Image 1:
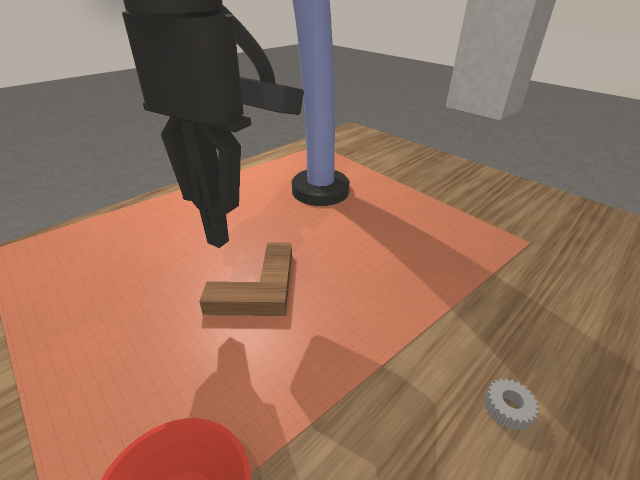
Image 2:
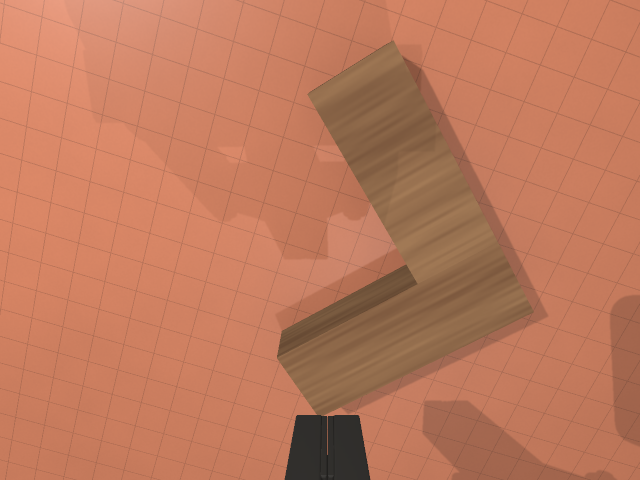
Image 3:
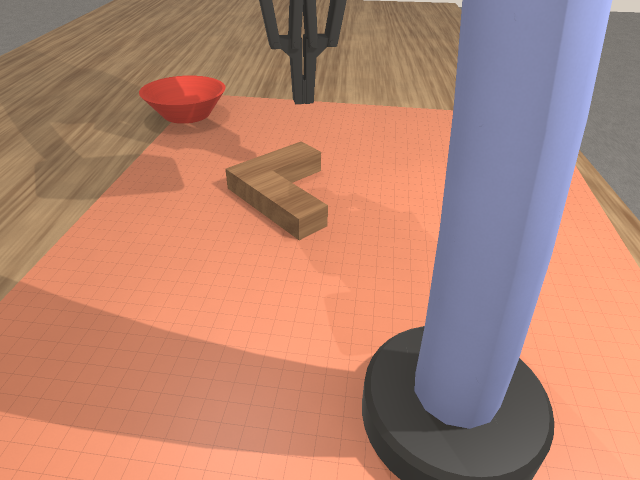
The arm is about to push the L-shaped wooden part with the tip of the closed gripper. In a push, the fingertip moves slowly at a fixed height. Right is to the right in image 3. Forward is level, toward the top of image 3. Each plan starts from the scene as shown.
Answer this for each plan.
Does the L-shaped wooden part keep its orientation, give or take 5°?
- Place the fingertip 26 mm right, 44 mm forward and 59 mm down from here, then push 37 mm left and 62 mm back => Yes.
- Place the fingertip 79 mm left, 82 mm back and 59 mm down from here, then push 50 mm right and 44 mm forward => Yes.
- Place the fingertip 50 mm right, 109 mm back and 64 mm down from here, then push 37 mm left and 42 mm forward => Yes.
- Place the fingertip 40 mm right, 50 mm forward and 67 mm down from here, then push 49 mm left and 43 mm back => No.
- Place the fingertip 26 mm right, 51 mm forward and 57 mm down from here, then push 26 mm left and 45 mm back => Yes.
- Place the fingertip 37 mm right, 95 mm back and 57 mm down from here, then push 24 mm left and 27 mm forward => Yes.
